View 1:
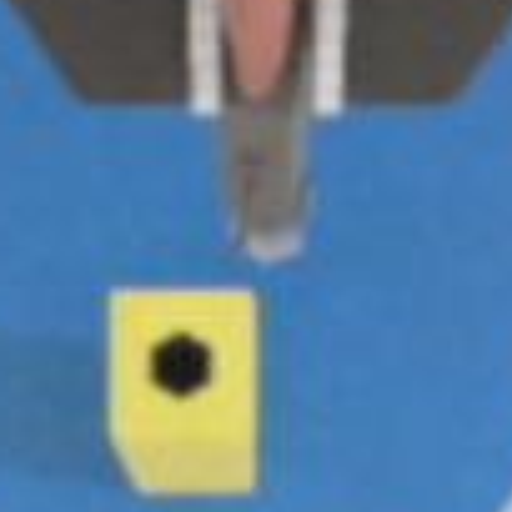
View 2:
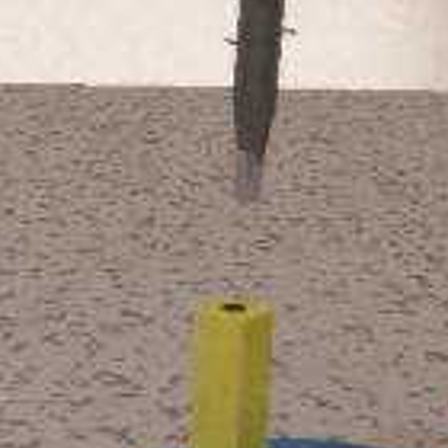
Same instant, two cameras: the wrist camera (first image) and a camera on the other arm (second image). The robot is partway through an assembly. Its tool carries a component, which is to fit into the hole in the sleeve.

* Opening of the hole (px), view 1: (181, 365)
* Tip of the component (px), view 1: (270, 224)
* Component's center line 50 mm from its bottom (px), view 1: (263, 19)
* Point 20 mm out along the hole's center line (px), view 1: (173, 328)
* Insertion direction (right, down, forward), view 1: [0.00, 0.03, 1.00]
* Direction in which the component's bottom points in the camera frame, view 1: [0.02, 0.06, 1.00]
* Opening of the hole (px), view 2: (234, 307)
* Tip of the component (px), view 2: (246, 199)
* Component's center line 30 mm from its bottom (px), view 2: (258, 50)
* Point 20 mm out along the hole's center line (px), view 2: (238, 217)
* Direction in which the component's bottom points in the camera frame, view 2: [-0.06, 0.96, 0.28]
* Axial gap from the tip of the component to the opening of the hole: 26.5 mm
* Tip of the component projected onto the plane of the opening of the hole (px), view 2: (240, 323)
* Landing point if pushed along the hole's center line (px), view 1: (268, 286)
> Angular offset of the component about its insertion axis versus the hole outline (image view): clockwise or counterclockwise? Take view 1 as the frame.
clockwise
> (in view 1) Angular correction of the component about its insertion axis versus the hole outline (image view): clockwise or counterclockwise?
counterclockwise
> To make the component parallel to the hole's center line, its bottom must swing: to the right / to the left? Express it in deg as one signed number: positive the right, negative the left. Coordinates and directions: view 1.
-1
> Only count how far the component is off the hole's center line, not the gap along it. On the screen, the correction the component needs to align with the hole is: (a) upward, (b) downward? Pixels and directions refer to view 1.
(b) downward
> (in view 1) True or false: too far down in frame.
False
